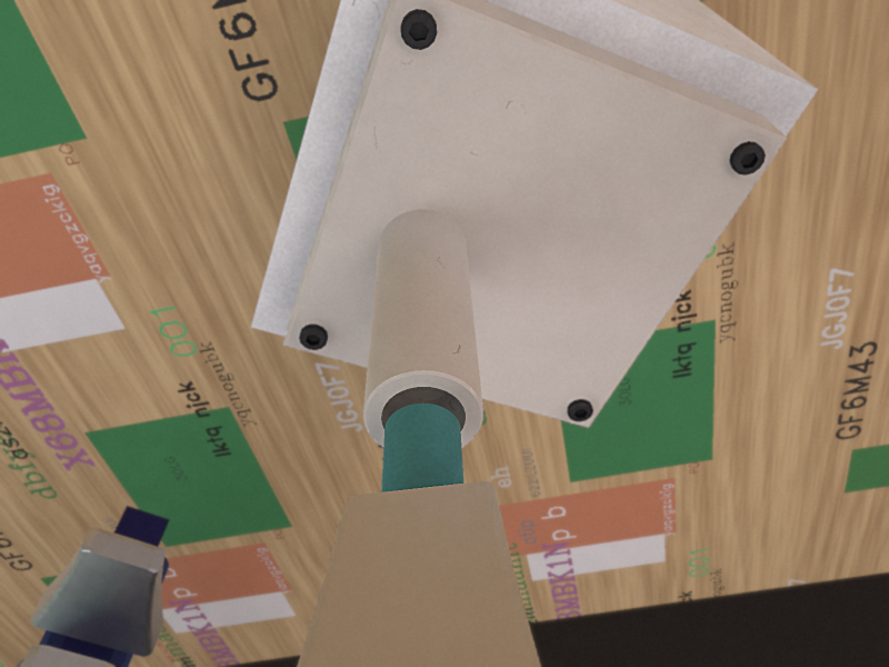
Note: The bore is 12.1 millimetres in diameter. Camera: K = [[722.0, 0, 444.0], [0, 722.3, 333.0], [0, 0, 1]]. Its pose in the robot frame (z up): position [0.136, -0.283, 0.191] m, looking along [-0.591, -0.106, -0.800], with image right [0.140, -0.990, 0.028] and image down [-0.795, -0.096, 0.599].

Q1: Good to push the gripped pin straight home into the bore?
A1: Yes. It's lined up and straight, so guide it straight in.
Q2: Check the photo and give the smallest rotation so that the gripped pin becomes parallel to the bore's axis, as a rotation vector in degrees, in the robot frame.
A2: [0, 0, 0]
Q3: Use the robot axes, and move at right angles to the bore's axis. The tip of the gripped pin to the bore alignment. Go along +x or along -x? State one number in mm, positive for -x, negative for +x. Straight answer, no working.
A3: 0
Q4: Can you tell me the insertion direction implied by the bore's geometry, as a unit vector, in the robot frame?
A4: [0.00, 0.00, -1.00]
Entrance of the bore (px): (423,418)
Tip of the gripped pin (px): (422,431)
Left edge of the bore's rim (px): (381,418)
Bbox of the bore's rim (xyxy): [381, 386, 465, 448]
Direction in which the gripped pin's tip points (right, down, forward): [-0.03, -0.60, 0.80]
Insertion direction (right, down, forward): [-0.03, -0.60, 0.80]
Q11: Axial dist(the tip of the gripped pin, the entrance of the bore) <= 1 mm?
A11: No
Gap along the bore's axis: 3 mm
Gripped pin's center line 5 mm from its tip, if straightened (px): (422,457)
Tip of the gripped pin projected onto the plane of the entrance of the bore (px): (422,418)
